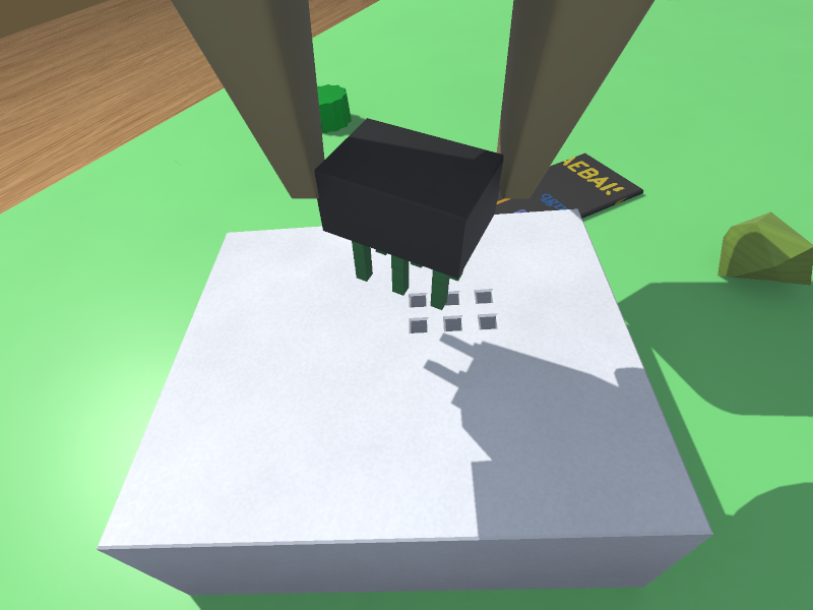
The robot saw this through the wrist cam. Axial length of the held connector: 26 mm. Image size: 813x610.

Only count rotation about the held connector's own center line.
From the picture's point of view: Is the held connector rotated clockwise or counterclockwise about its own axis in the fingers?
clockwise
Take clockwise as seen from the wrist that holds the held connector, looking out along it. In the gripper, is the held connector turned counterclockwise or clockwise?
clockwise
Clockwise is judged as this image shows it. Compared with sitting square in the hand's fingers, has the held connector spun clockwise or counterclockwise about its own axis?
clockwise
